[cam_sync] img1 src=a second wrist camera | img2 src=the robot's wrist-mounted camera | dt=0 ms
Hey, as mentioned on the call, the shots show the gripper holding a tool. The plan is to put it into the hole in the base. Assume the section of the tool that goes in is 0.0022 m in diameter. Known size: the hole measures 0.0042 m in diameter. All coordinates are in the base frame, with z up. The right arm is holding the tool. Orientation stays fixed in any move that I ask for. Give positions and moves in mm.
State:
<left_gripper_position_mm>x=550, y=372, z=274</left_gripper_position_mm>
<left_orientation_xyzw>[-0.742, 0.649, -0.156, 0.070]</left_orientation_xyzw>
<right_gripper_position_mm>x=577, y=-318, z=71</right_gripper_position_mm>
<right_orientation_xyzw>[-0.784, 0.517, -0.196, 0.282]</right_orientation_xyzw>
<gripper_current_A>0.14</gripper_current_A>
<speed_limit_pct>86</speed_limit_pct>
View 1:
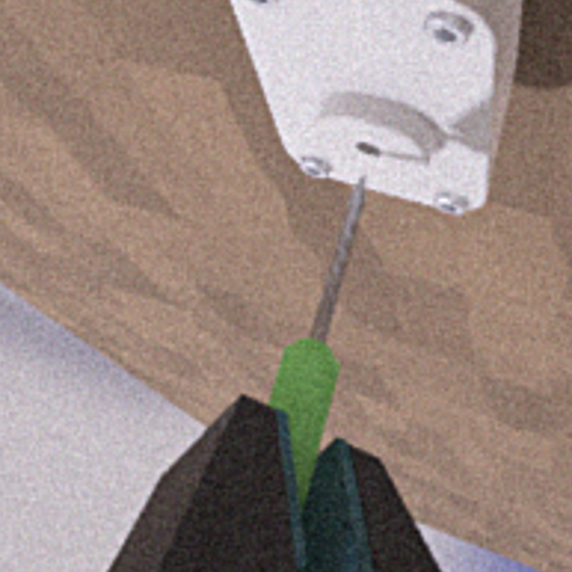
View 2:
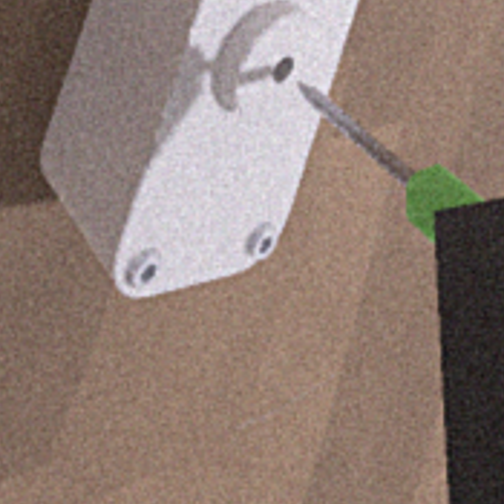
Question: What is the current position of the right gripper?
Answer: x=577, y=-318, z=71

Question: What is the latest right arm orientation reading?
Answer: [-0.784, 0.517, -0.196, 0.282]
